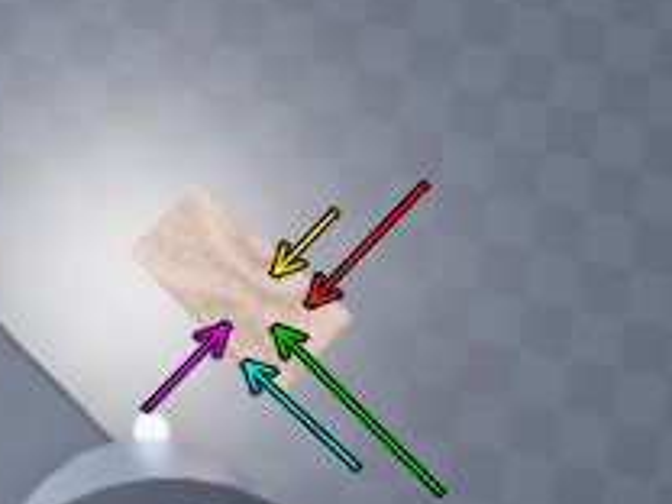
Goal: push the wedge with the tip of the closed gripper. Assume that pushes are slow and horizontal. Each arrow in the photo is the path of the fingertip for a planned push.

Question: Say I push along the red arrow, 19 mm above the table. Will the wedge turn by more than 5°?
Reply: Yes
